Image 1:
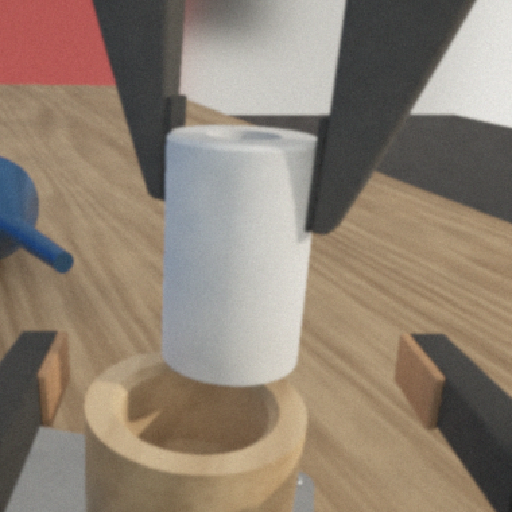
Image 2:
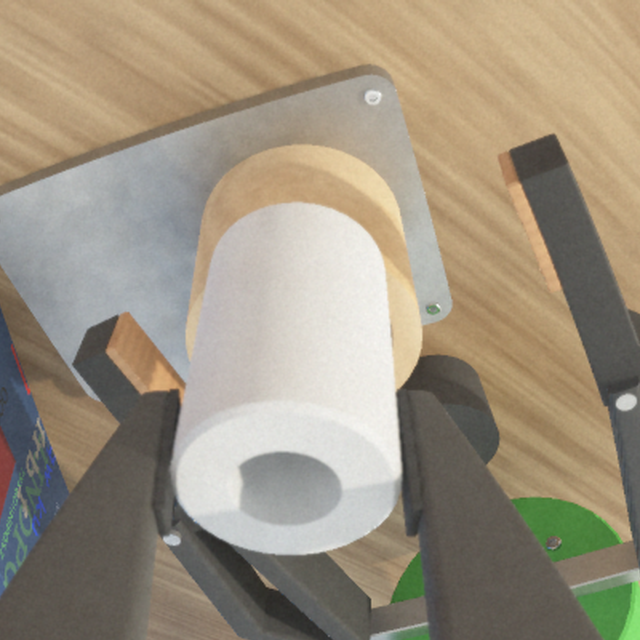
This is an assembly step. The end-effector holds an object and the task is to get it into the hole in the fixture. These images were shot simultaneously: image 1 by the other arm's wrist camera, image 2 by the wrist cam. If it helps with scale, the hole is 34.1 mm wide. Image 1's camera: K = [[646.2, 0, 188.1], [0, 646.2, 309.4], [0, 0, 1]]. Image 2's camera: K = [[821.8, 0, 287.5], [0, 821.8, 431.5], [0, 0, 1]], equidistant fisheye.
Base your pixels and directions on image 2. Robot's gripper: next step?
Swing the object's back end 2° right, pivoting on its tip. Move the object 1.1 mm right and 19.9 mm away from the camera. Then push it straight in.
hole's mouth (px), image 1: (196, 402)
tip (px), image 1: (228, 352)
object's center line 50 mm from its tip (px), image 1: (242, 150)
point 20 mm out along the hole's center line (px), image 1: (202, 324)
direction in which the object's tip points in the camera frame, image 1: [-0.04, 0.92, 0.38]
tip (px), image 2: (297, 278)
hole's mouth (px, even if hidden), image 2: (304, 344)
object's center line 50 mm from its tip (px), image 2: (286, 472)
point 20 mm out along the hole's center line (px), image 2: (305, 412)
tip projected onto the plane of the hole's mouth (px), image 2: (297, 268)
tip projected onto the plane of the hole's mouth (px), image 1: (227, 364)
